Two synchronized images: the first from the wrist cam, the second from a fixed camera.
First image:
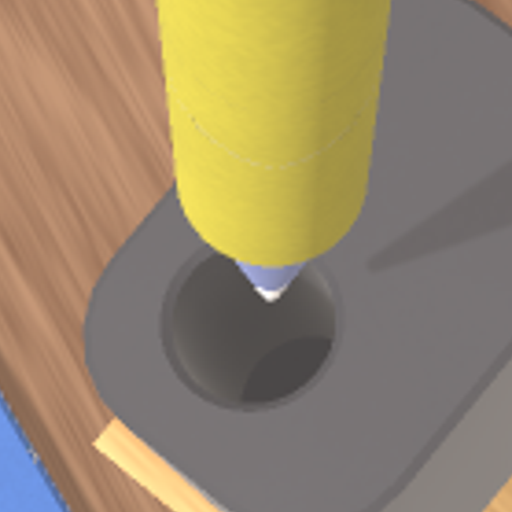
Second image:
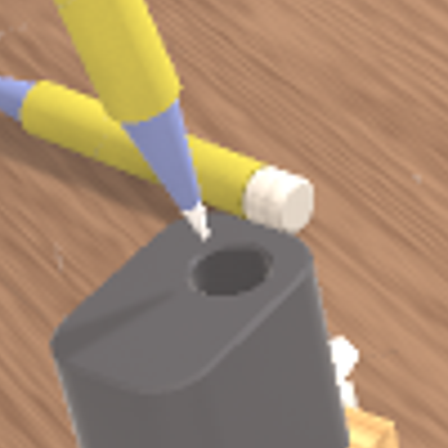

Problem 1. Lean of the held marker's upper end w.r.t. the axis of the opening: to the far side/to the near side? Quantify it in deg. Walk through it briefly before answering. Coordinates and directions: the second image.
If it were straight, the held marker would be seen about 54° from end-on
It's seen about 54° from end-on
Its upper end leans 54 - 54 = 0°
So: 0°
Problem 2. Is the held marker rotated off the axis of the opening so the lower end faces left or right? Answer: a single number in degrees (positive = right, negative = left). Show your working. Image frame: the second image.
Lower end at (205, 236)
30 mm back along its center line: (143, 100)
If it were straight, that would be at (170, 91)
The difference has a component of 28.1 px left
At about 6.2 px/mm, that's 28.1 / 6.2 = 4.5 mm
Its upper end leans asin(4.5 / 30) = 9° that way, so its lower end points right
So: +9
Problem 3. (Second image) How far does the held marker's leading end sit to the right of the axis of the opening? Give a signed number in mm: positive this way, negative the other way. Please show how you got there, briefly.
Lower end at (205, 236), opening at (229, 268)
Gap along the axis ≈ 7.9 mm
Pushed straight in, it lands at (213, 272)
Its miss has a component of 16.2 px left
Scale that way ≈ 5.87 px/mm
Offset = 16.2 / 5.87 = 2.8 mm
So: -2.8
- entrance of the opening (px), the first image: (251, 320)
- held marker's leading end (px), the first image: (270, 292)
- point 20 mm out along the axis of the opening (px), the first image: (210, 260)
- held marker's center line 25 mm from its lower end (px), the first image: (271, 198)
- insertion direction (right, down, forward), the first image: [0.12, 0.20, 0.97]
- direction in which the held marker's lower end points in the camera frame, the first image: [-0.03, 0.23, 0.97]
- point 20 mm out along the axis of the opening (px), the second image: (207, 175)
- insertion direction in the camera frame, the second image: [0.08, 0.74, 0.67]
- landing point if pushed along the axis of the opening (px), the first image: (284, 315)
